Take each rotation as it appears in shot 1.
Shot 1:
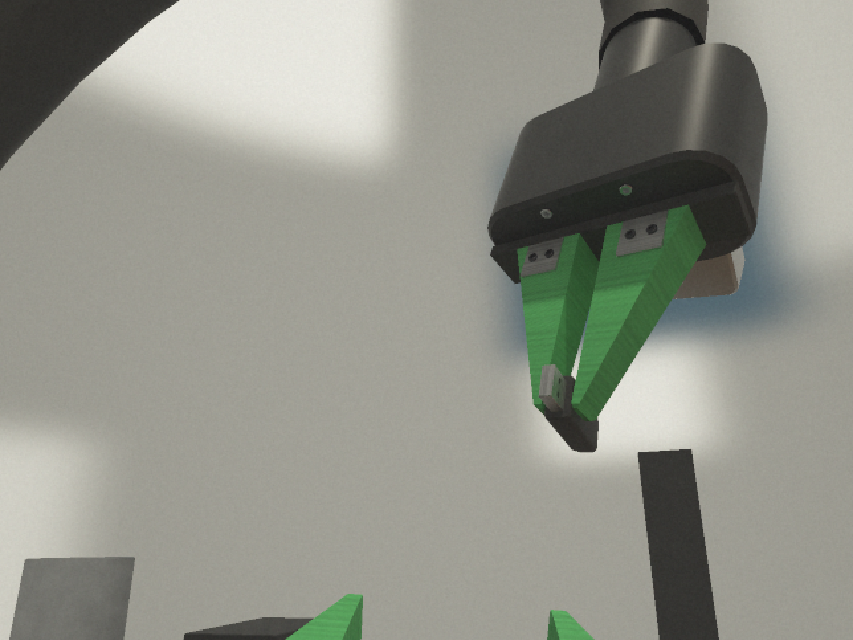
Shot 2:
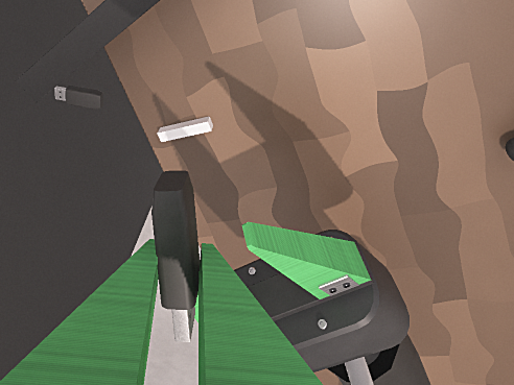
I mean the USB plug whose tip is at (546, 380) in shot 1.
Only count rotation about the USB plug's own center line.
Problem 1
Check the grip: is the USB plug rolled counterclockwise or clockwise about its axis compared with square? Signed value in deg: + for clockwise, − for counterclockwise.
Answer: -7.0
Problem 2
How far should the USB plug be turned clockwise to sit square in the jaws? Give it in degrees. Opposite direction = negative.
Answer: +7.0
